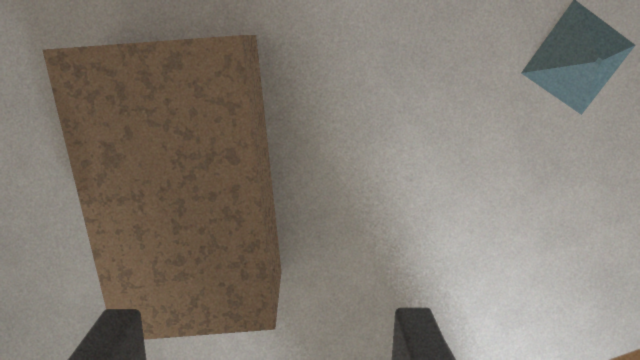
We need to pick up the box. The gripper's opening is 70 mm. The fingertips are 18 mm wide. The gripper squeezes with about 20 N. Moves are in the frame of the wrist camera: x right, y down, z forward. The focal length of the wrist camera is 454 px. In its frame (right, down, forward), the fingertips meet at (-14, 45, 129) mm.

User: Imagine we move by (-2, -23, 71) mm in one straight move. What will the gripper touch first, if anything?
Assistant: The box
